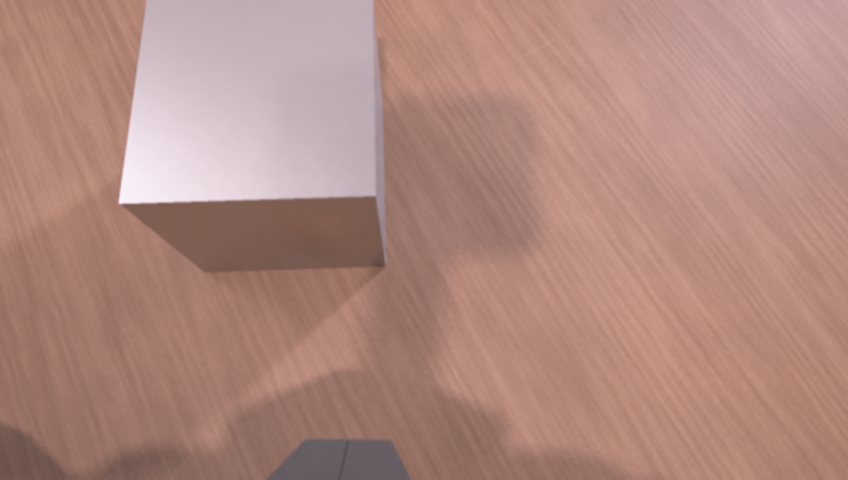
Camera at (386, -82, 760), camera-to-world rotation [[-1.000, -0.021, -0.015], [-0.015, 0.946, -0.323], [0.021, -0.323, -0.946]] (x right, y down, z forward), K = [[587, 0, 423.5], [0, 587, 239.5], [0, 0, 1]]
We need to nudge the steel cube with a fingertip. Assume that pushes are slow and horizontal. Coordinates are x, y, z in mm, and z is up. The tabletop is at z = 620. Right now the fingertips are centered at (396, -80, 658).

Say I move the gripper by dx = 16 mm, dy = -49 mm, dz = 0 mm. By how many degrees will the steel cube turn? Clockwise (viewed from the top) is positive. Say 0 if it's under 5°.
0
